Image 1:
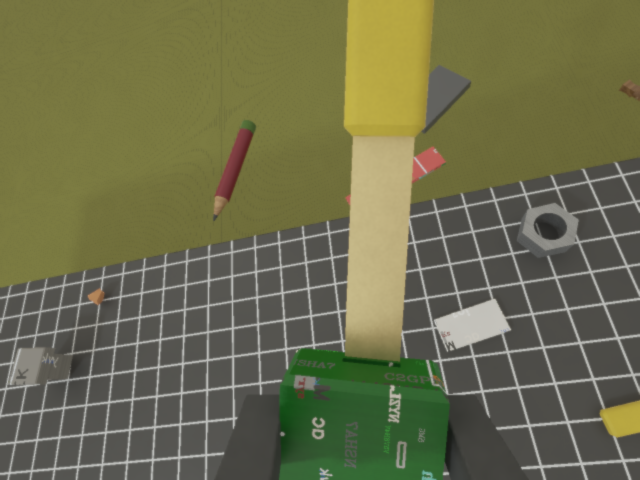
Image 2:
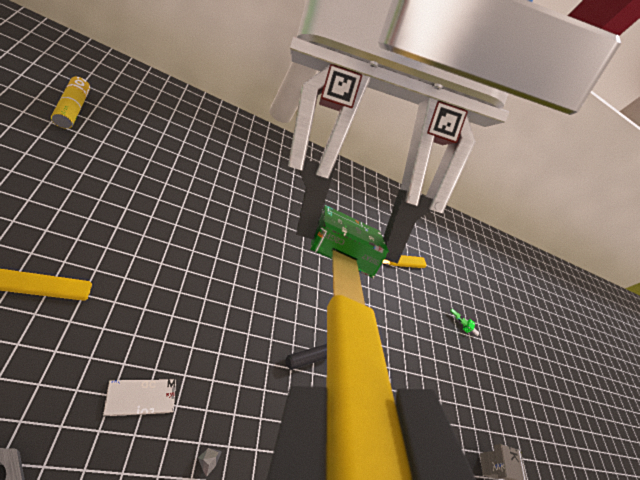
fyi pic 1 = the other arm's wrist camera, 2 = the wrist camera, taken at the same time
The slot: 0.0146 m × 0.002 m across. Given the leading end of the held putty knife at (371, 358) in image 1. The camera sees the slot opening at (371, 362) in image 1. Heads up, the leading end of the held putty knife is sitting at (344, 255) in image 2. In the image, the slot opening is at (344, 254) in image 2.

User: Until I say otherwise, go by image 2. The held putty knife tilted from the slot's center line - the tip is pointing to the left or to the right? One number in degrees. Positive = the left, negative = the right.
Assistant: 0.0
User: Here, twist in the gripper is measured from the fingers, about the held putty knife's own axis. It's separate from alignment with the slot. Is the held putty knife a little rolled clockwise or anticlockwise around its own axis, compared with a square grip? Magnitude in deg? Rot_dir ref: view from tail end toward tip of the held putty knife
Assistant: Clockwise, 25.2°
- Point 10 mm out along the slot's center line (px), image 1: (373, 325)
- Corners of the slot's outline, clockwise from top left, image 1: (342, 357), (400, 363), (400, 367), (342, 361)
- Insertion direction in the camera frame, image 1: [-0.03, 0.99, 0.17]
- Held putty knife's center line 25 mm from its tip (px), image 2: (346, 276)
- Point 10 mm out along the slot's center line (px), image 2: (345, 262)
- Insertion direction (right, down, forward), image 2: [0.01, -0.33, 0.94]
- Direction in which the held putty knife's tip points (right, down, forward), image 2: [0.01, -0.33, 0.94]
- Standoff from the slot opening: 1.1 mm
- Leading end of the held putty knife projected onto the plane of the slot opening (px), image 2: (344, 254)
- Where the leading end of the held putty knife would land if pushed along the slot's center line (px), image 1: (371, 362)
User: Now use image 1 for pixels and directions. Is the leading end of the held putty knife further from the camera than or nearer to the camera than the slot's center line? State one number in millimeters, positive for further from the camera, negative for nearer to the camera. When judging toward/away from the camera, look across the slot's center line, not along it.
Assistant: +0.2
